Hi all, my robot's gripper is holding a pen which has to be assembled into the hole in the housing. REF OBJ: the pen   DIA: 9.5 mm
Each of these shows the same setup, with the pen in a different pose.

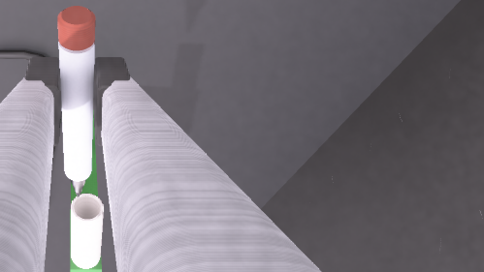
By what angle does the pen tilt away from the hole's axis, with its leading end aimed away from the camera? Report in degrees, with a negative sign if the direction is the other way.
6

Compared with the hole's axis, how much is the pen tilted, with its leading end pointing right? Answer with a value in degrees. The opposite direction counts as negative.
1

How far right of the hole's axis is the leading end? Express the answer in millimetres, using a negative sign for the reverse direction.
-3.5

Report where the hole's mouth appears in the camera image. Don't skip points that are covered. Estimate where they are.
[87, 207]

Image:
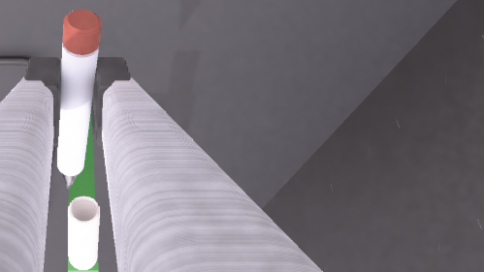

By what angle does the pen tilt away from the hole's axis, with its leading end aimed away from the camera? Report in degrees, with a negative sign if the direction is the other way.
9

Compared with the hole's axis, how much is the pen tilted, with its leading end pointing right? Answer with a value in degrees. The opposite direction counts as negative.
-3

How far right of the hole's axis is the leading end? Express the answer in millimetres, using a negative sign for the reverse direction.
-6.1

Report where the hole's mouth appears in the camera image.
[84, 209]
